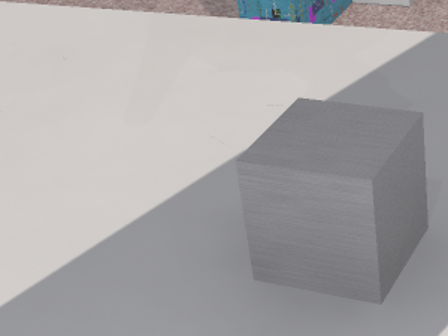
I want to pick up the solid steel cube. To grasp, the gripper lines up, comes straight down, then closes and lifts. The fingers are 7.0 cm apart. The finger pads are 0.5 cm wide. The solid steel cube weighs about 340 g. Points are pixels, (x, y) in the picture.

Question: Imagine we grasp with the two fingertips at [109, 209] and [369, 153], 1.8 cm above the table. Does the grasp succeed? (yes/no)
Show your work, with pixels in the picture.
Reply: Way in: clear.
The fingers overlap it by 1.7 cm from their tips.
They only catch its edge, so the first finger pushes it aside.
Answer: no
